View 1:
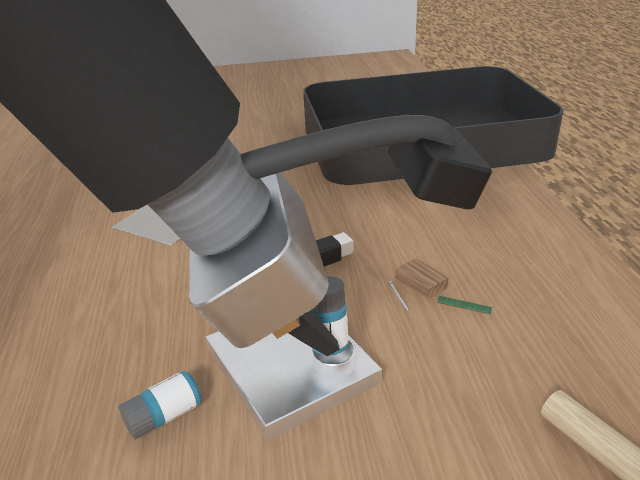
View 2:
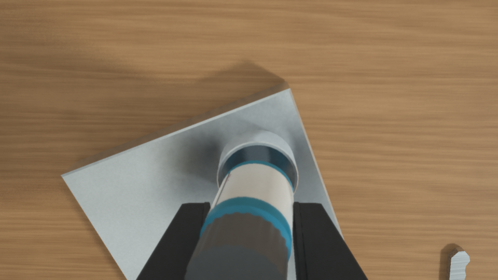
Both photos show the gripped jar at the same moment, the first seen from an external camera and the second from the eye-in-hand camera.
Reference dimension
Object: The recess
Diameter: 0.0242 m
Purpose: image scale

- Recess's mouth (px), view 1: (333, 349)
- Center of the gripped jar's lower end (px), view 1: (329, 346)
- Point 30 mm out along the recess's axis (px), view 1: (332, 310)
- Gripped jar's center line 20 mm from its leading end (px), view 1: (327, 318)
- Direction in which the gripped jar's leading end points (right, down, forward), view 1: [0.07, 0.90, 0.43]
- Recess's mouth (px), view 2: (257, 179)
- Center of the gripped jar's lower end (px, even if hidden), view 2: (257, 190)
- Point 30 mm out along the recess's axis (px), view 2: (259, 235)
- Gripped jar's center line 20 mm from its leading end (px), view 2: (249, 226)
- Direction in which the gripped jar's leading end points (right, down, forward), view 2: [0.14, -0.35, 0.93]
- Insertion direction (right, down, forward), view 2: [0.01, -0.35, 0.94]
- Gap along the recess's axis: 2.9 mm
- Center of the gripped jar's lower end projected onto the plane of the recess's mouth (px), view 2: (257, 186)
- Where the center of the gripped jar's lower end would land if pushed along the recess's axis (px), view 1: (330, 349)
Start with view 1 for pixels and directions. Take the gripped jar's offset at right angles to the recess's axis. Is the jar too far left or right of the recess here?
left
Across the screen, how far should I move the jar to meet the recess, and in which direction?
2.3 mm to the right
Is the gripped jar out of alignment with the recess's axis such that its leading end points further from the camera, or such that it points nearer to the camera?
Nearer
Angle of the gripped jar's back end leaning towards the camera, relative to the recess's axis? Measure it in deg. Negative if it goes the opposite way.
-7
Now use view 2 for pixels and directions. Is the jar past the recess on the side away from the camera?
Yes
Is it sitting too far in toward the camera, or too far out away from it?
Too far out away from it
